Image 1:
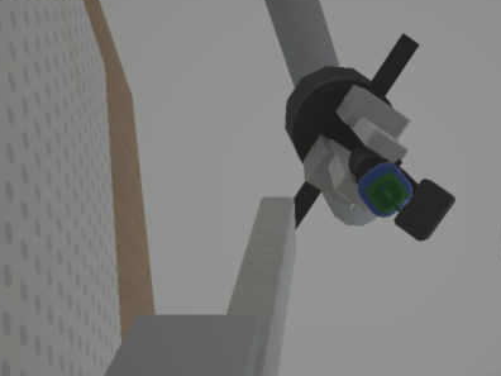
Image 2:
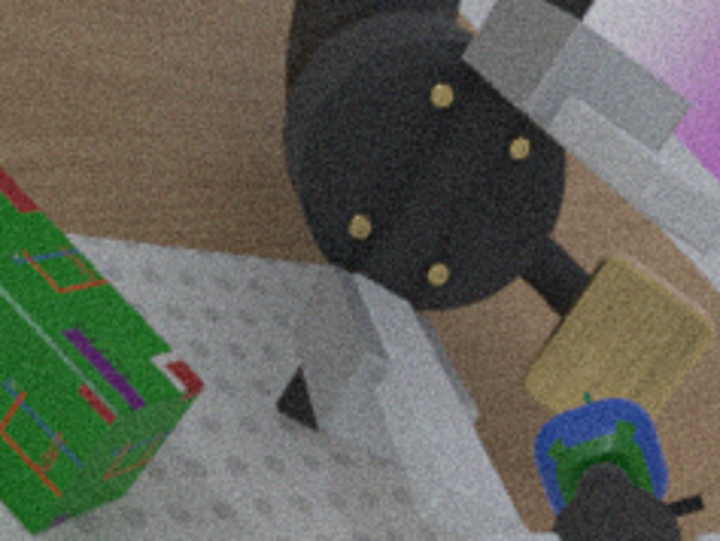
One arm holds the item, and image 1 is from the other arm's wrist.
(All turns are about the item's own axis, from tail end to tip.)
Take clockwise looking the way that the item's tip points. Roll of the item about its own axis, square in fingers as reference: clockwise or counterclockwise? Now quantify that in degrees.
counterclockwise, 19°
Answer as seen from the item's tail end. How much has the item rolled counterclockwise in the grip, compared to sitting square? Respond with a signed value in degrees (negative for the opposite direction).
19
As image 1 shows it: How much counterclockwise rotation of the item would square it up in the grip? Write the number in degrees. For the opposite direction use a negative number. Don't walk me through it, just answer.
19
